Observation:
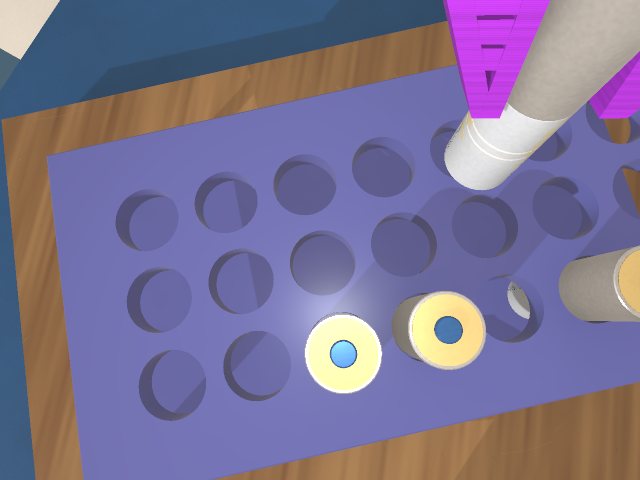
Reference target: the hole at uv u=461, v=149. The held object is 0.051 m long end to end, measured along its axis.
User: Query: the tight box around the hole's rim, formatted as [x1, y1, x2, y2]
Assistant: [430, 119, 493, 179]

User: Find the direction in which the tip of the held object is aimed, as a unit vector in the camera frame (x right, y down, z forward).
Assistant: [-0.03, 0.29, 0.96]

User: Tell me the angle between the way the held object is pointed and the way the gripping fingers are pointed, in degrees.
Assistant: 19.8°

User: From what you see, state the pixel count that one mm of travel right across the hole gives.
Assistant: 4.2

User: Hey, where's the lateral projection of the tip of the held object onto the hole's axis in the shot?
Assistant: (476,130)

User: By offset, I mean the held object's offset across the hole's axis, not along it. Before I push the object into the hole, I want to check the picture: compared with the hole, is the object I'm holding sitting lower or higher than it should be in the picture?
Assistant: lower

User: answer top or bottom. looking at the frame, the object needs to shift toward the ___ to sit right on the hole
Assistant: top

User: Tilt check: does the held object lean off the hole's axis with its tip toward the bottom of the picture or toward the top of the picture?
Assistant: Down

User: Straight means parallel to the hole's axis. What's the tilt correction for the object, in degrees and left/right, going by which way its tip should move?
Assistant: 3.8° right

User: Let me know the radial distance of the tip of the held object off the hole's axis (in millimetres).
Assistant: 6.9 mm
